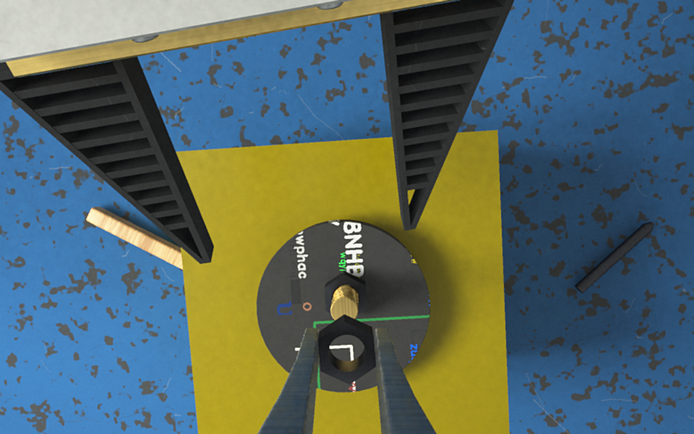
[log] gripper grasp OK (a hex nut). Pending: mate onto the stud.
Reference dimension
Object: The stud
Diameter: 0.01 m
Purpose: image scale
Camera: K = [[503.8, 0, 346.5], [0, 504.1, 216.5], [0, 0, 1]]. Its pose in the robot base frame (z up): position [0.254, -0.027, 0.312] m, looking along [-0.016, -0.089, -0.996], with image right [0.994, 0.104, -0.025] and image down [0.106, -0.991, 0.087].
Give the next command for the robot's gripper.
Shift the hex nut 1.9 mm to the left and 2.8 mm nearer to the camera. Then slide it straight on.

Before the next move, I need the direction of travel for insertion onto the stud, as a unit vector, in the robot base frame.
[0.00, 0.00, -1.00]

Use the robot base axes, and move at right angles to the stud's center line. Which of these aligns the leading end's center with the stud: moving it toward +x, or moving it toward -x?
-x

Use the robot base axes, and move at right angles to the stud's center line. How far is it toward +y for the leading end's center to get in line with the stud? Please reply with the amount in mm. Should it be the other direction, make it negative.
+2.8

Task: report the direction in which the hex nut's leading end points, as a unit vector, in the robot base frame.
[-0.02, -0.02, -1.00]

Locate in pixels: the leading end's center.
(346, 343)

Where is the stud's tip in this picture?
(344, 310)

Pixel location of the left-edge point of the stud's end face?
(330, 309)

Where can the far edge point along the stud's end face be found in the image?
(343, 324)

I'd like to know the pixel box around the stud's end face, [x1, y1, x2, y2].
[330, 297, 357, 324]

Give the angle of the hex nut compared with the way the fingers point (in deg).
13

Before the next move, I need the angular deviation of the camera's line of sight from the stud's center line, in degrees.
16

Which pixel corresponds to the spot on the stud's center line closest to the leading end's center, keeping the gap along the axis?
(341, 334)

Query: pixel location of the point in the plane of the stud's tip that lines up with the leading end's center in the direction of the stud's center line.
(348, 319)

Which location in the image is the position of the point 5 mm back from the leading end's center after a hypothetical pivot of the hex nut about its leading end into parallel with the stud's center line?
(346, 349)

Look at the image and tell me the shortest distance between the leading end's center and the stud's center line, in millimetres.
3.4
